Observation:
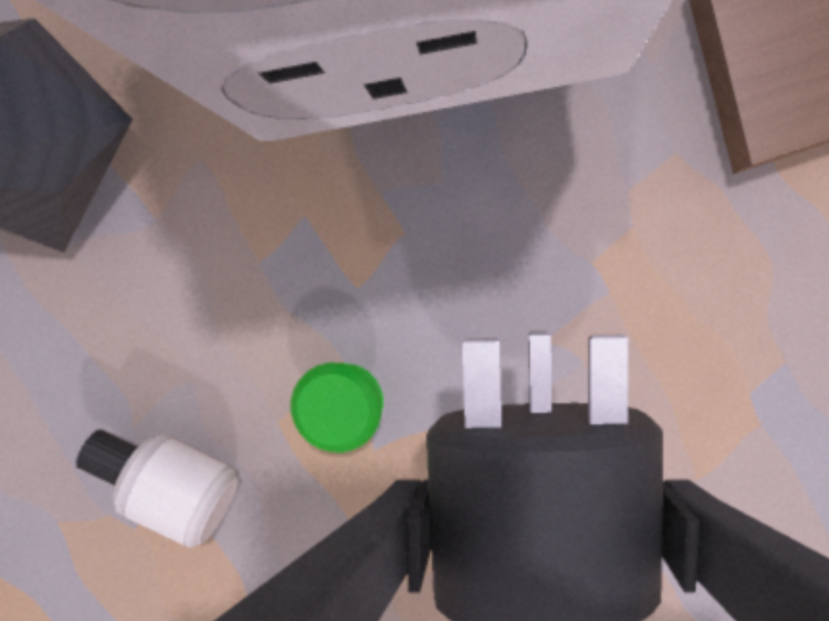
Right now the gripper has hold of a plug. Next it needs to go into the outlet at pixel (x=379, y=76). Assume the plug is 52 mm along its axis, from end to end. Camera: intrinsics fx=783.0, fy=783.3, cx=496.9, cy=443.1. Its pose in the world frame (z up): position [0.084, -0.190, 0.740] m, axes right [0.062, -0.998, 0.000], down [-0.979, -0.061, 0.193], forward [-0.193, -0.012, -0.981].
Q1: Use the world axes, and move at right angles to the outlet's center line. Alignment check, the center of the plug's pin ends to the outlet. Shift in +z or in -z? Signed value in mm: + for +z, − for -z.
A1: +20.0
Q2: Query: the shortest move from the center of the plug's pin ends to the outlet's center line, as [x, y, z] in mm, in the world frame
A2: [-4.4, 18.0, 20.0]
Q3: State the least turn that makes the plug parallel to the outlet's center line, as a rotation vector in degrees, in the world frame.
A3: [0, 0, 8]
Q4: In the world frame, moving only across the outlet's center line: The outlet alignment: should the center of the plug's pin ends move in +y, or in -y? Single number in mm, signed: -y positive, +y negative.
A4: -18.0
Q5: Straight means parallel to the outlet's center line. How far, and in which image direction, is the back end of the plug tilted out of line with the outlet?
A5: 8° to the left
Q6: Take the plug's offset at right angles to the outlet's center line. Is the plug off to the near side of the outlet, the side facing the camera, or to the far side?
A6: far
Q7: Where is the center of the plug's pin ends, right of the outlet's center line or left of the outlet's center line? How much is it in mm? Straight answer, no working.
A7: 18.9 mm right
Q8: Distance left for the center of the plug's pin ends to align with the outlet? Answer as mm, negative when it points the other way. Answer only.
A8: +18.9
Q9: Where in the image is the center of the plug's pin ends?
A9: (541, 333)
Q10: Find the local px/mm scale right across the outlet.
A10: 6.6
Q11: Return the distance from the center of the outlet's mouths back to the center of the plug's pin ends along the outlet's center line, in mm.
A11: 43.6
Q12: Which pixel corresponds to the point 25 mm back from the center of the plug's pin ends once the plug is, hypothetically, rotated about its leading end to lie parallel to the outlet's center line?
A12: (562, 463)
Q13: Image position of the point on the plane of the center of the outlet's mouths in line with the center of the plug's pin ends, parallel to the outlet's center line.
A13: (499, 86)
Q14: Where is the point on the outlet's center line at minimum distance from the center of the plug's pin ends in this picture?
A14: (434, 361)
